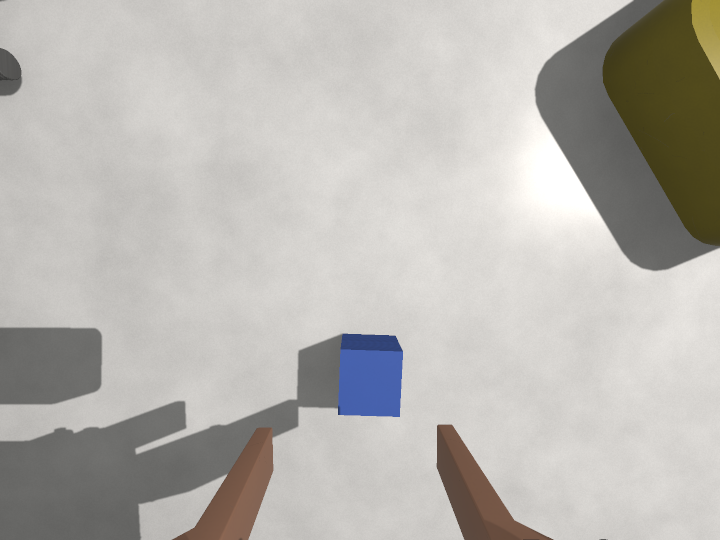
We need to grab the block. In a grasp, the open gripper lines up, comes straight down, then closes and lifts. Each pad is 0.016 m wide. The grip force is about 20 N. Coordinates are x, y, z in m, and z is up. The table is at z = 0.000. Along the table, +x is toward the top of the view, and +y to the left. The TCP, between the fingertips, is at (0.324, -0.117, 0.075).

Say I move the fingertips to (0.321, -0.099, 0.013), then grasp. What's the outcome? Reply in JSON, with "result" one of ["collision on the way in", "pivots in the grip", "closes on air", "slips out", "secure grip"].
{"result": "collision on the way in"}
